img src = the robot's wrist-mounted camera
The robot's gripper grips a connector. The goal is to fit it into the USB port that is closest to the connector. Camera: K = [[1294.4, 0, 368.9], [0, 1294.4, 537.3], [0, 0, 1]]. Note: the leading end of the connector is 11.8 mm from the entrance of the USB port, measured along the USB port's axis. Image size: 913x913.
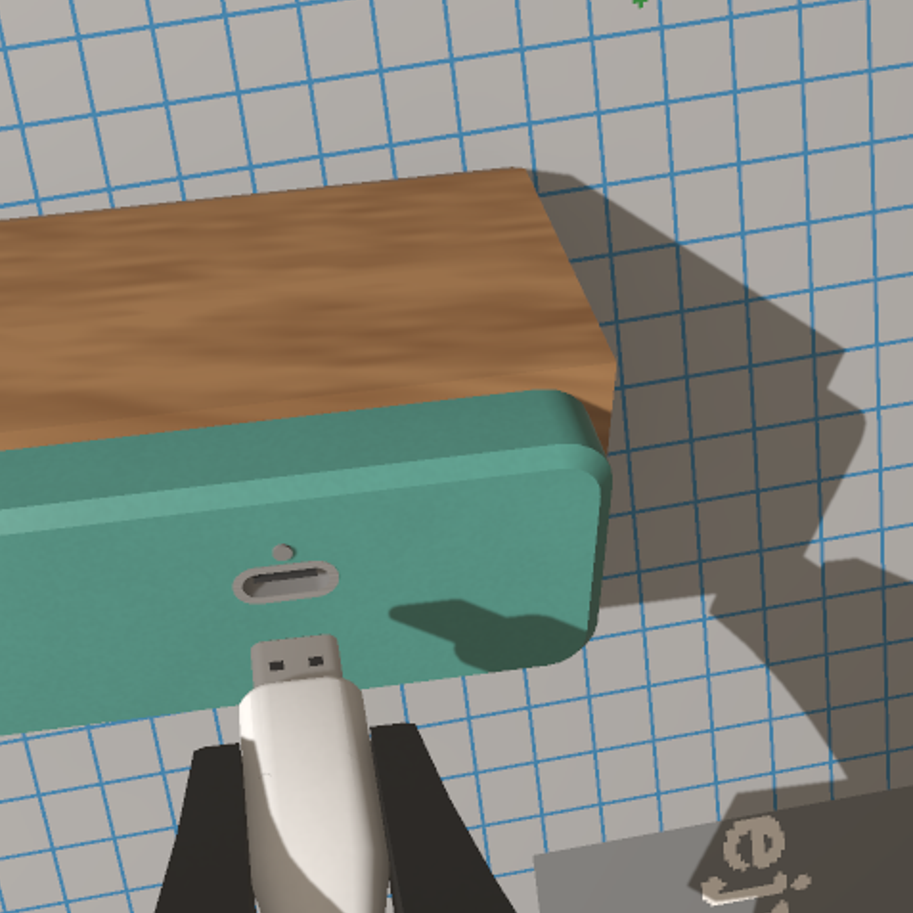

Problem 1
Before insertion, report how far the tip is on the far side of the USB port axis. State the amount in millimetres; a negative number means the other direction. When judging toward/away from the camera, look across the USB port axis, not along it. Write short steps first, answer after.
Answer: Tip at x=294, y=644, USB port at x=286, y=582
Gap along the axis ≈ 11.8 mm
Pushed straight in, it lands at x=284, y=559
Its miss has a component of 23.0 px towards the camera
Scale that way ≈ 7.05 px/mm
Offset = 23.0 / 7.05 = 3.3 mm
=> -3.3

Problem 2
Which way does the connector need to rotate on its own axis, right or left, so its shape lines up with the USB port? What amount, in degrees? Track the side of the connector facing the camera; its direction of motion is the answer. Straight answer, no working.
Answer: left, 1°

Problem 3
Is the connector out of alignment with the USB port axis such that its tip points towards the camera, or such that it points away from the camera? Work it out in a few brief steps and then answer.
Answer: Tip at x=294, y=644
20 mm back along its center line: x=315, y=827
If it were straight, that would be at x=314, y=819
The difference has a component of 8.2 px away from the camera
At about 7.02 px/mm, that's 8.2 / 7.02 = 1.2 mm
Its tail end leans asin(1.2 / 20) = 3° that way, so its tip points towards the camera
=> towards
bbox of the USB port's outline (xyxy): [242, 567, 329, 597]
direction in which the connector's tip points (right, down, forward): [-0.13, -0.71, 0.69]
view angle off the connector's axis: 50°
